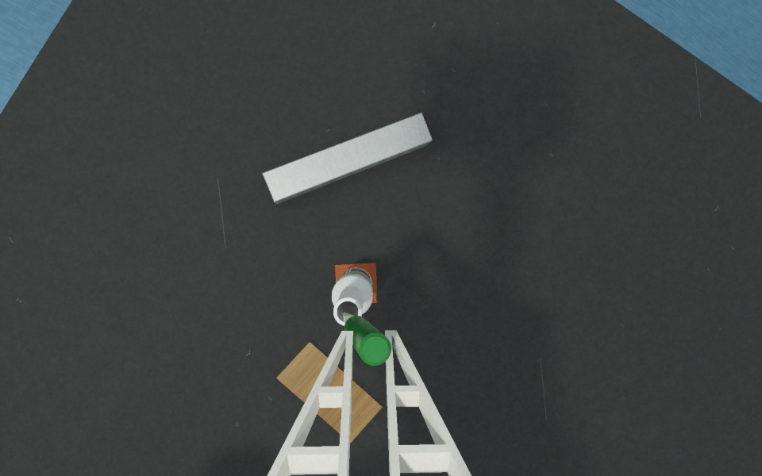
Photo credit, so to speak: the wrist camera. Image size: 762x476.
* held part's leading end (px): (344, 313)
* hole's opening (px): (347, 312)
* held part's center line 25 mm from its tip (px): (349, 319)
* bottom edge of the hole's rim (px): (347, 322)
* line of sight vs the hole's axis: 10 deg
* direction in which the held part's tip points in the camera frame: [-0.16, 0.06, 0.98]
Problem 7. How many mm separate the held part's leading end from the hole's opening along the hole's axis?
Can't tell exactly when looking along the axis: roughly 0 to 16 mm. A look from the side would settle it.
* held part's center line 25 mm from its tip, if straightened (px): (341, 323)
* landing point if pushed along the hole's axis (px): (344, 313)
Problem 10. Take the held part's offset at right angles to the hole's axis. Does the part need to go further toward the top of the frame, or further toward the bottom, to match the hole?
Further toward the top
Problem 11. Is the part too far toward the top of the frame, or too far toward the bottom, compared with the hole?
Too far toward the bottom
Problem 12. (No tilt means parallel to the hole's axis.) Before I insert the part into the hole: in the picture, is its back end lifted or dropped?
Lifted
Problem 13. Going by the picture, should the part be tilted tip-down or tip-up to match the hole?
tip-up
